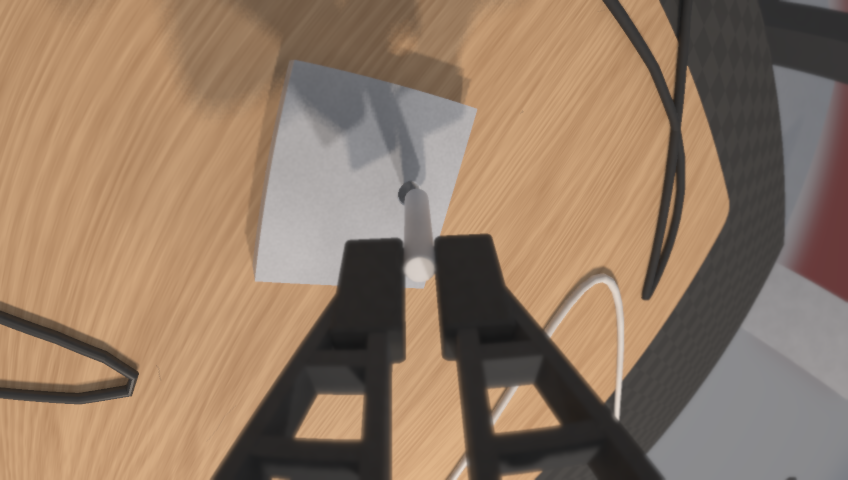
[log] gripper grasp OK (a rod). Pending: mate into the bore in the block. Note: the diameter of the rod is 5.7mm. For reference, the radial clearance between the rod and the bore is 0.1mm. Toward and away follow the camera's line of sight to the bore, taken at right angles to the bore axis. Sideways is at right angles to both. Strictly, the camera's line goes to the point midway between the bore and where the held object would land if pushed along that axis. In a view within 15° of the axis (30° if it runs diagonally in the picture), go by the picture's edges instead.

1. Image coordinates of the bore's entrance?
(409, 193)
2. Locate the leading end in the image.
(416, 199)
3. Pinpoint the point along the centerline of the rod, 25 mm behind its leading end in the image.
(419, 254)
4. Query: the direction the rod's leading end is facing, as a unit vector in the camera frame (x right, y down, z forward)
[-0.03, -0.50, 0.87]
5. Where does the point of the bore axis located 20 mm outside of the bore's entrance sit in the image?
(448, 222)
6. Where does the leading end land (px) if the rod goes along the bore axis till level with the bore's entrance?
(409, 193)
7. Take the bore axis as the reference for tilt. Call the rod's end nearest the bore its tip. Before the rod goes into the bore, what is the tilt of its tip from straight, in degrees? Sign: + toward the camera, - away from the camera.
-16°
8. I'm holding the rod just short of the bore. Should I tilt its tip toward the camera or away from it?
Toward the camera.
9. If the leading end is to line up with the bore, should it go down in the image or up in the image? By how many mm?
0 mm
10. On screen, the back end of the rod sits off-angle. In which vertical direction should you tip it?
Up
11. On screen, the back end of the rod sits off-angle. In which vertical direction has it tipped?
Down
